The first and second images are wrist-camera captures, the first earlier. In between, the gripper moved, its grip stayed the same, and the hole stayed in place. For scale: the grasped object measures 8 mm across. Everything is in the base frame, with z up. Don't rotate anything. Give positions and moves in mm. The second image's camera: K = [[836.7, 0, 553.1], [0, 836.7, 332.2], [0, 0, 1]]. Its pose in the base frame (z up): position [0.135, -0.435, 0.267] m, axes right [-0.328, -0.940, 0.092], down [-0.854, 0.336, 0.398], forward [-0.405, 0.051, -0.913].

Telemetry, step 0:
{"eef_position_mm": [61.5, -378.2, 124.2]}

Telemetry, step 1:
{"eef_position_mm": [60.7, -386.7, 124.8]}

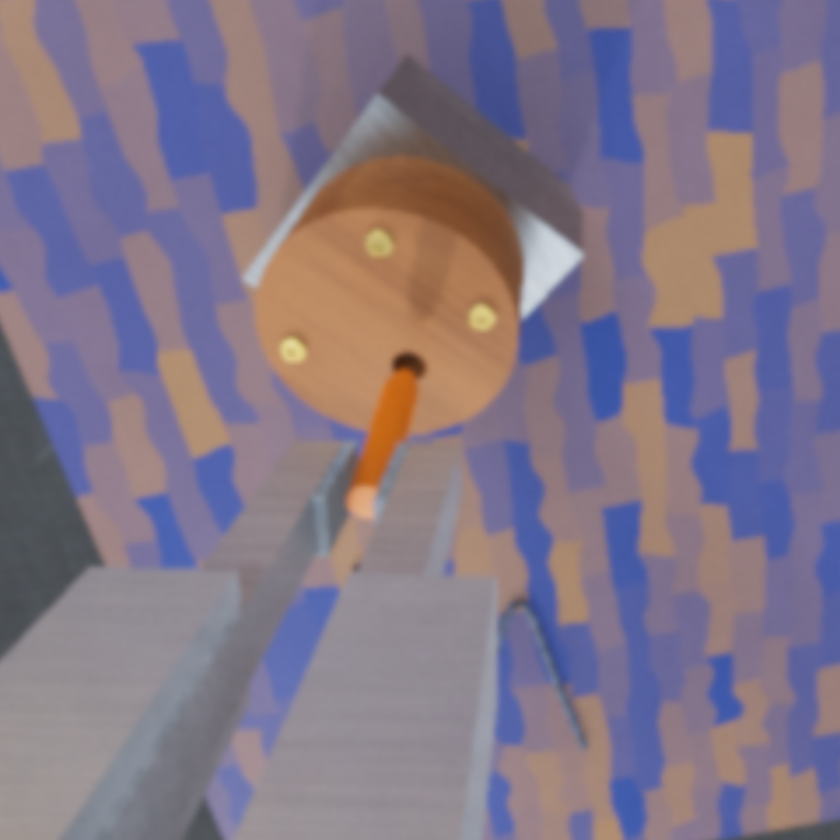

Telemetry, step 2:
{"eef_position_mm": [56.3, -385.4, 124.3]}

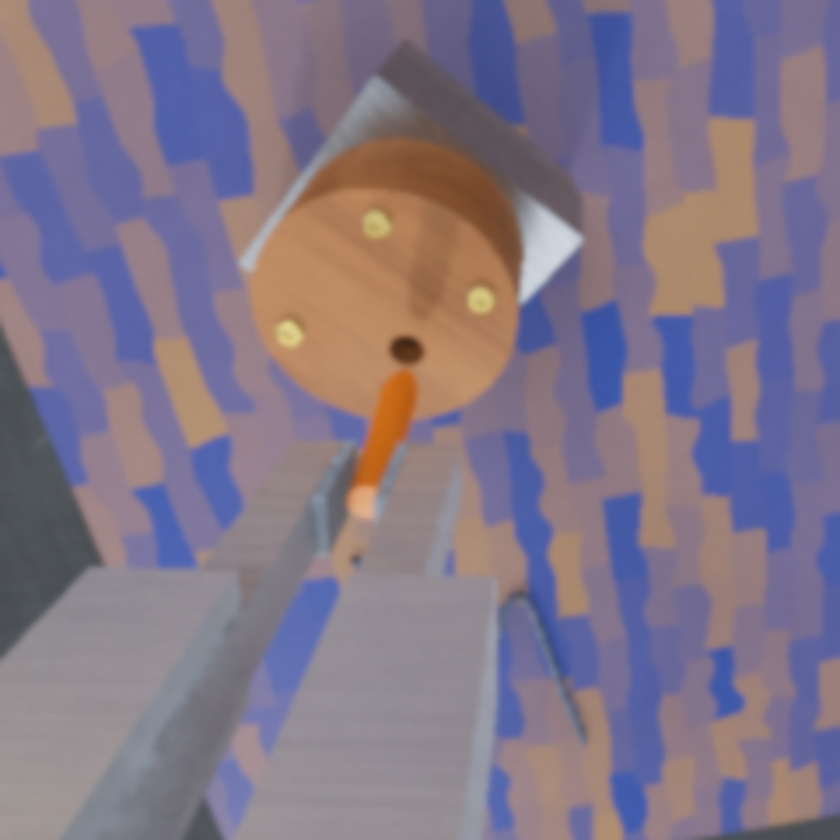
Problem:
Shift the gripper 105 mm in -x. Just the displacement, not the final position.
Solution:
[-105.0, 0.0, 0.0]
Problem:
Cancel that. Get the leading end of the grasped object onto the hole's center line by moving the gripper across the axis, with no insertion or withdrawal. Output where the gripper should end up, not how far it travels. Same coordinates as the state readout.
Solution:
[58.0, -385.0, 124.4]
